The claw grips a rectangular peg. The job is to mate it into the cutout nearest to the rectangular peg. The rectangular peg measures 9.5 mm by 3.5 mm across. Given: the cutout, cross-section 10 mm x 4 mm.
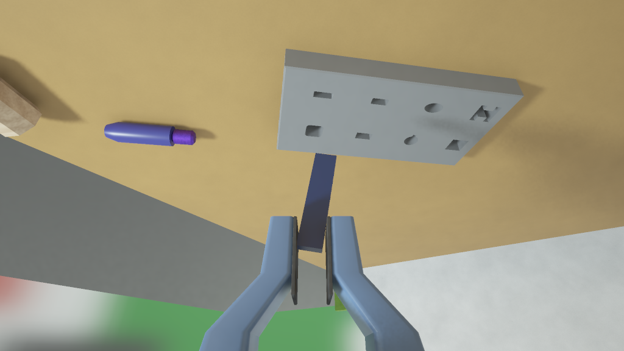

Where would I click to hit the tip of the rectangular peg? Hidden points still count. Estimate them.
x=325, y=156
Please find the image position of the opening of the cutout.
x=323, y=95
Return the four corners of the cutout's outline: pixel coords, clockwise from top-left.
x=314, y=91, x=333, y=93, x=331, y=99, x=313, y=97
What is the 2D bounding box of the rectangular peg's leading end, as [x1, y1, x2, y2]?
[315, 152, 336, 160]
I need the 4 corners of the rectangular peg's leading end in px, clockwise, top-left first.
x=315, y=152, x=336, y=155, x=336, y=160, x=315, y=158
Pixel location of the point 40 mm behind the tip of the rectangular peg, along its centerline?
x=311, y=236
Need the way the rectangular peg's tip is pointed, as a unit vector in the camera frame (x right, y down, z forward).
[0.16, -0.78, 0.61]
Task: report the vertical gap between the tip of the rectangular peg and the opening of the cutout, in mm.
42 mm
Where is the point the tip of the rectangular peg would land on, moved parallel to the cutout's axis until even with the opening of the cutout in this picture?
x=324, y=89
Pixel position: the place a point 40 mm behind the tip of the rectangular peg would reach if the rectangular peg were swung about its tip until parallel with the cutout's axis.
x=328, y=242
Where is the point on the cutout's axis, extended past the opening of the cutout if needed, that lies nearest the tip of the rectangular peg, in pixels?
x=324, y=161
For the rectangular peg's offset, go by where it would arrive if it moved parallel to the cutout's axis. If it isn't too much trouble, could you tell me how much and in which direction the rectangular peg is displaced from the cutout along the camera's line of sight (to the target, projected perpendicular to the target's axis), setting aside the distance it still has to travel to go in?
4 mm toward the camera
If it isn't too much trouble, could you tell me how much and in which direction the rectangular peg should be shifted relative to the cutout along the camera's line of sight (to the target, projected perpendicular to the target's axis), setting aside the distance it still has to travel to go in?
4 mm away from the camera
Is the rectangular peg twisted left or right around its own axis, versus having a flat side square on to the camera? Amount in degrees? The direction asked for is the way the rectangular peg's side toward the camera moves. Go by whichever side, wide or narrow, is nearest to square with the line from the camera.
left, 4°
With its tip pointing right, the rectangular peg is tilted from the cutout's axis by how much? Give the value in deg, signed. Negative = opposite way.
9
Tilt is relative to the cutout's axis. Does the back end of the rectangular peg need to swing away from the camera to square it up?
Yes
